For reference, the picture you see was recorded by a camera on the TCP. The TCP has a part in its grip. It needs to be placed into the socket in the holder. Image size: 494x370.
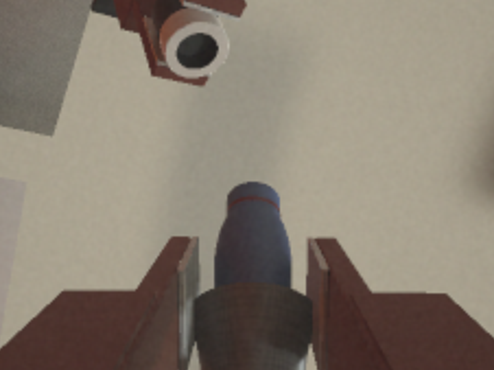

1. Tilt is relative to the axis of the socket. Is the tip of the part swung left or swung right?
It's swung right.
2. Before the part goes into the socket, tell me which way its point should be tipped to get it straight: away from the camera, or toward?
Toward
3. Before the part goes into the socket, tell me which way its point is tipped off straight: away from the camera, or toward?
Away
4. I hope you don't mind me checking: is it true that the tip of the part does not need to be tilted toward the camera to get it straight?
No
